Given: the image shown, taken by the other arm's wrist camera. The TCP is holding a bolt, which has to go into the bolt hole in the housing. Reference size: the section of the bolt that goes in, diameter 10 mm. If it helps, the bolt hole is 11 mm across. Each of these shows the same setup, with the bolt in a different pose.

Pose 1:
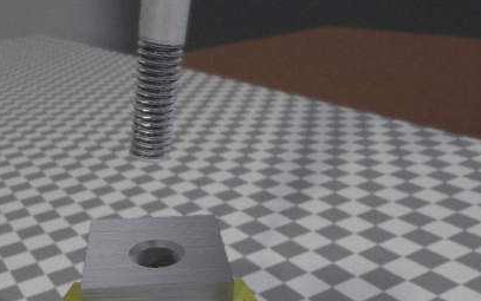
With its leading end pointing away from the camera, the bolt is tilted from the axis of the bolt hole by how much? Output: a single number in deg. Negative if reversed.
2
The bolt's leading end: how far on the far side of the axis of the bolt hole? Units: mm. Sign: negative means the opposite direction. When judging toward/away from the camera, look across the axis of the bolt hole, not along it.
5.8
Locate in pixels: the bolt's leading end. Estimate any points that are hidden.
[148, 155]
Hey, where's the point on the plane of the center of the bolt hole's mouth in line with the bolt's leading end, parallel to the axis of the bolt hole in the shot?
[152, 241]

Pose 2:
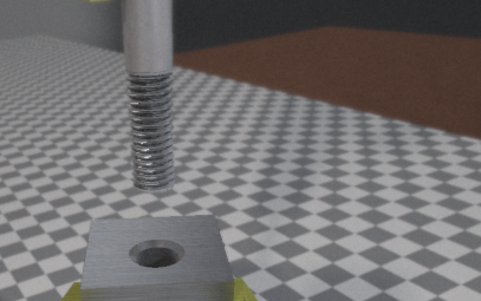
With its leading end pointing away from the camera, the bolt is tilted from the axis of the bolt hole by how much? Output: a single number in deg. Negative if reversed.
0
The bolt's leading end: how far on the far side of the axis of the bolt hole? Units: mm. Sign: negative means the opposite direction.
0.1
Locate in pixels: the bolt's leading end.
[153, 185]
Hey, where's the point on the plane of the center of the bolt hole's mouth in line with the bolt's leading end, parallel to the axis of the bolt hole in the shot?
[156, 252]

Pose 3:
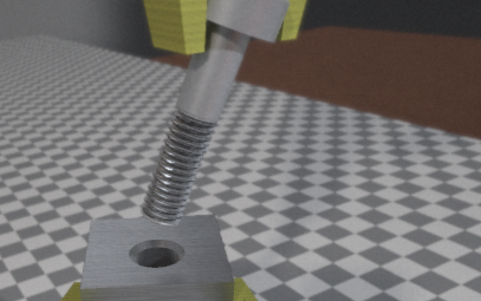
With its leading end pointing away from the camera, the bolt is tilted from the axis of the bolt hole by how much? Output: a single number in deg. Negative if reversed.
0
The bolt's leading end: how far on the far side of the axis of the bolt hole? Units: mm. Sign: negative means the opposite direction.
-1.6
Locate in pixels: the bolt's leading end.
[159, 216]
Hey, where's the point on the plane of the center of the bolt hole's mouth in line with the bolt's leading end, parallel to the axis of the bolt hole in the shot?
[161, 255]

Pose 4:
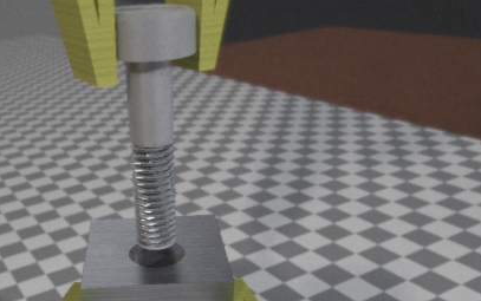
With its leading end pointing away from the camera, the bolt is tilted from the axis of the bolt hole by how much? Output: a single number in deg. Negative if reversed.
0
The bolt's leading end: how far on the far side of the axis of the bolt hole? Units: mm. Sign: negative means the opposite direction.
0.0
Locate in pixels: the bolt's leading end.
[156, 241]
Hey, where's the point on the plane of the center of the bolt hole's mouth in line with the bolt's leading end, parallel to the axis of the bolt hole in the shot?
[156, 252]

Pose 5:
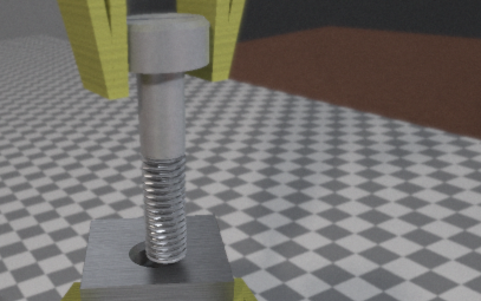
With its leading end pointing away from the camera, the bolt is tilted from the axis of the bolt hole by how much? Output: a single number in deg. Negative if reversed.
0
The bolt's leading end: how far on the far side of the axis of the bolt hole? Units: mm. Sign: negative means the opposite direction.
-4.1
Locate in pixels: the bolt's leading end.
[166, 253]
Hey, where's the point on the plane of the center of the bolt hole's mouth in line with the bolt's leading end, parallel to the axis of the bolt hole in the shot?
[166, 261]

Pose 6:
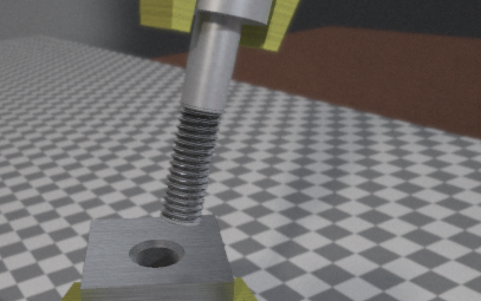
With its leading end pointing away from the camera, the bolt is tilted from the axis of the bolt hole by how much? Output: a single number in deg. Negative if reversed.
-9
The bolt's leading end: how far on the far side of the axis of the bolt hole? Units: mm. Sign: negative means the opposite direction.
-2.8
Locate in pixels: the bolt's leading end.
[179, 219]
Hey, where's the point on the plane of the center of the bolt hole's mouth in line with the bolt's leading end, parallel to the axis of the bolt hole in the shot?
[180, 257]

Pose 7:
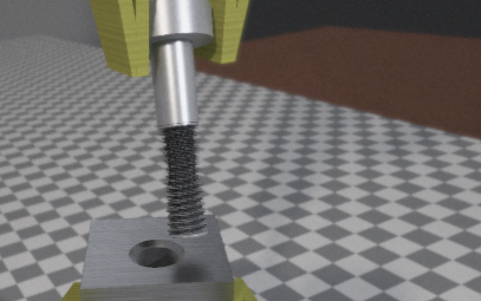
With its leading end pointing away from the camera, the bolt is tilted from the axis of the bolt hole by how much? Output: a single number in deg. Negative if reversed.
-20
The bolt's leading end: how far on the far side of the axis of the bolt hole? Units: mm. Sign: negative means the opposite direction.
-1.6
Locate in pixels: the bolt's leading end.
[188, 235]
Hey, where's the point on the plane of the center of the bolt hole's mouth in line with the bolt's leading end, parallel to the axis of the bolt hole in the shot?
[188, 255]

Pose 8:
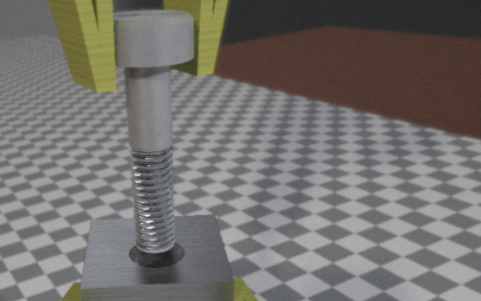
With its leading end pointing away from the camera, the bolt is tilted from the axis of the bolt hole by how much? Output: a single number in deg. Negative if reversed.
0
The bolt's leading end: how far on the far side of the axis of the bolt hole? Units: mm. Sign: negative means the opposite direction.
0.3
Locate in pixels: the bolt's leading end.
[155, 244]
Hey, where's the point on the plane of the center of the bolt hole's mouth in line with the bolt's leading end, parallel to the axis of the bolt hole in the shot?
[155, 252]
